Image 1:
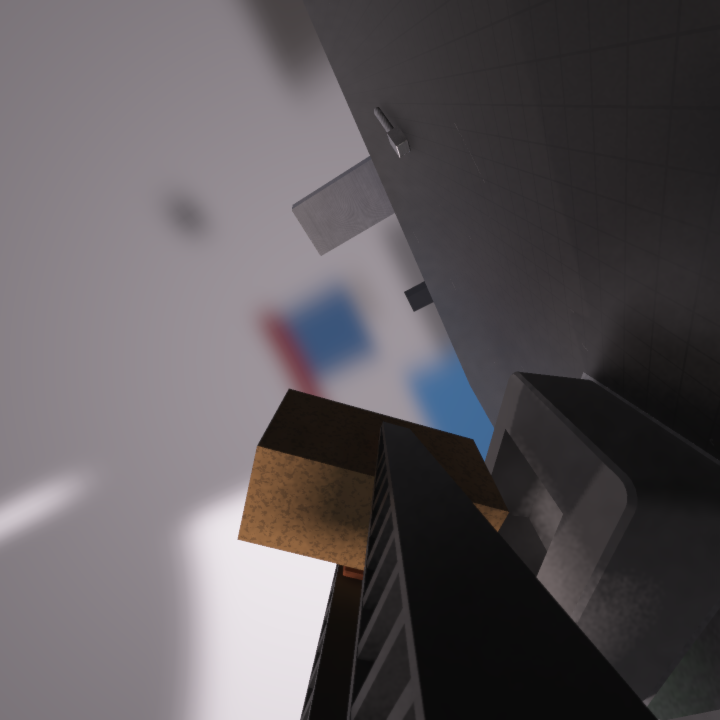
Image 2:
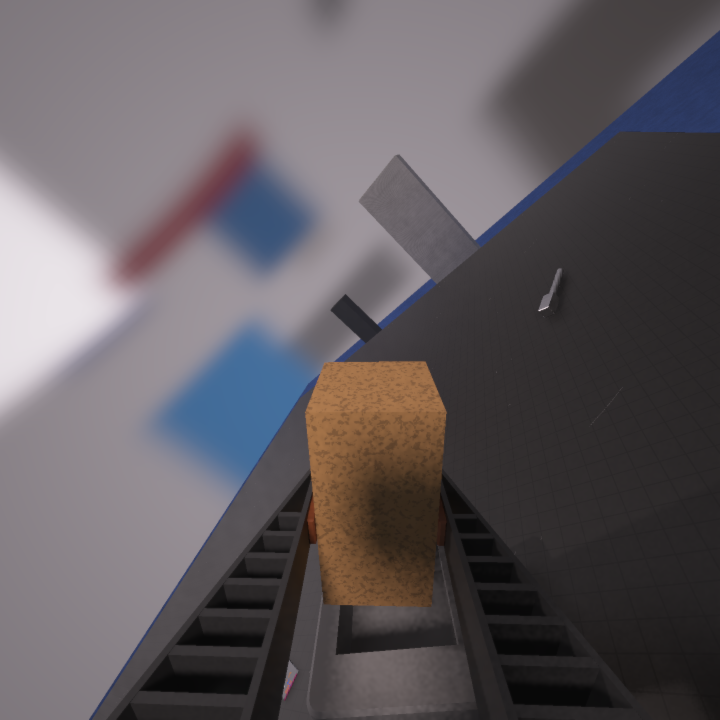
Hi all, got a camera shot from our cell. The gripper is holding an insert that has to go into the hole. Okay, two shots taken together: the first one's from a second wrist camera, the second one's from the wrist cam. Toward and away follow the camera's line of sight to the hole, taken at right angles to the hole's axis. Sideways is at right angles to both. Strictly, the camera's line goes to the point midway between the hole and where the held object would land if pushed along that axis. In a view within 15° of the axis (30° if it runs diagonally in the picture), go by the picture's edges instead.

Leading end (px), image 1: (467, 509)
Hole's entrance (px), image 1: (511, 512)
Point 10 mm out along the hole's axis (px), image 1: (484, 509)
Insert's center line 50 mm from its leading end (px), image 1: (341, 476)
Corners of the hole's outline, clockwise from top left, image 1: (505, 428), (563, 514), (519, 616), (480, 511)
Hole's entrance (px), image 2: (392, 588)
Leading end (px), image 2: (376, 556)
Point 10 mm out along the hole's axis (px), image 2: (388, 571)
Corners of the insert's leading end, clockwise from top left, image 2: (335, 518), (417, 519), (431, 607), (323, 604)
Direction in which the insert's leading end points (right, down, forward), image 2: [0.03, 0.94, 0.35]
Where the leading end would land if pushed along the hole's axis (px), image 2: (382, 581)
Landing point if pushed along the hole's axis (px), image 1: (505, 514)

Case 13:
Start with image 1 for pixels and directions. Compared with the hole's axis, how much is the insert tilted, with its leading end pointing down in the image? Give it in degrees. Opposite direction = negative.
7

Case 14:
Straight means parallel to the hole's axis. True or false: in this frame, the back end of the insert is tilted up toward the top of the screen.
True

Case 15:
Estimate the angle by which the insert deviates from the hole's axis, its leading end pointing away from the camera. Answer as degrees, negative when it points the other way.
7

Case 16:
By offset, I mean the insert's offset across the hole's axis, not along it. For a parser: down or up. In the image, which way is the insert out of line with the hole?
down

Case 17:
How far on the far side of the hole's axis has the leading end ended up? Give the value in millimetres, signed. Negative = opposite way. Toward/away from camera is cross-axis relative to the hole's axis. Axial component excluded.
5.2

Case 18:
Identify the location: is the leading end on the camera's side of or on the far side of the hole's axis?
Far side
